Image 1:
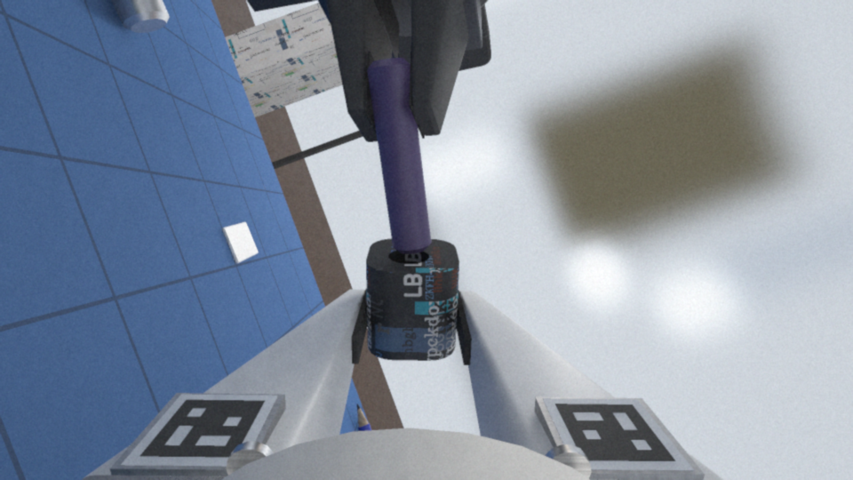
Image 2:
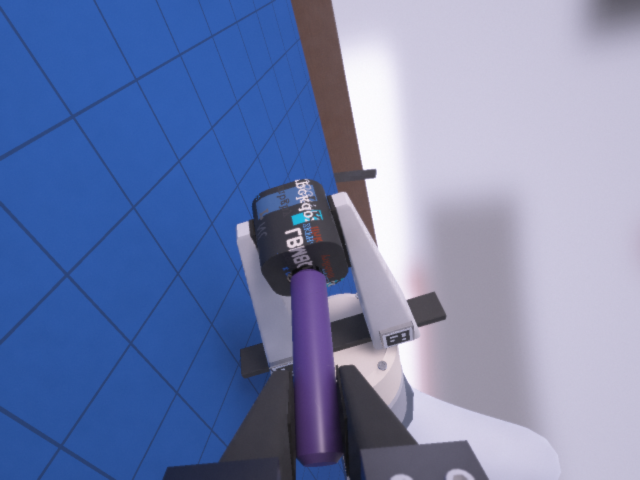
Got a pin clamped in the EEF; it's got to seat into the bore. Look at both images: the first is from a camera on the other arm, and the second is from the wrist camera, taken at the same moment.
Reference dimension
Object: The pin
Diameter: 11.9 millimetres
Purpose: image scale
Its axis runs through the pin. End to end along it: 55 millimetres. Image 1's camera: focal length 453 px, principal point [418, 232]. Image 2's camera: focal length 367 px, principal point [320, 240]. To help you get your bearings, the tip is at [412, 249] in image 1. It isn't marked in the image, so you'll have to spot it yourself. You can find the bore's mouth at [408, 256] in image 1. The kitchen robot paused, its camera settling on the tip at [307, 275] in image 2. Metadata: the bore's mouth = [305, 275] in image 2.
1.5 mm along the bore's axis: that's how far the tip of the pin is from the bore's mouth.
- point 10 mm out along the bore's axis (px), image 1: [409, 224]
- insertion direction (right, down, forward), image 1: [-0.02, 0.95, 0.31]
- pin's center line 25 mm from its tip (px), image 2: [312, 347]
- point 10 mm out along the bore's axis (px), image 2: [310, 301]
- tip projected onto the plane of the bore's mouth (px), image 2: [306, 272]
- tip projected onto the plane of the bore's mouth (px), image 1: [412, 253]
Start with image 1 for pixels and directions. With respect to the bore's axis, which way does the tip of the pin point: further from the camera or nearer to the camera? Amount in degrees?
2° nearer
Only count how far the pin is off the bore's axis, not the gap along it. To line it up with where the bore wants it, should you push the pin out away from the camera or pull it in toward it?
Pull in
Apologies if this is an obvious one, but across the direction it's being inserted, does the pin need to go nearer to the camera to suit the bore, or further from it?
nearer
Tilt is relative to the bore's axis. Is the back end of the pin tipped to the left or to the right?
left
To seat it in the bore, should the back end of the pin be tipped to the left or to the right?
right
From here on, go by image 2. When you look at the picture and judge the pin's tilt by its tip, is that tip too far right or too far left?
The tip is too far right.
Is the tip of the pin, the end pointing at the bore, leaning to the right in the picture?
Yes
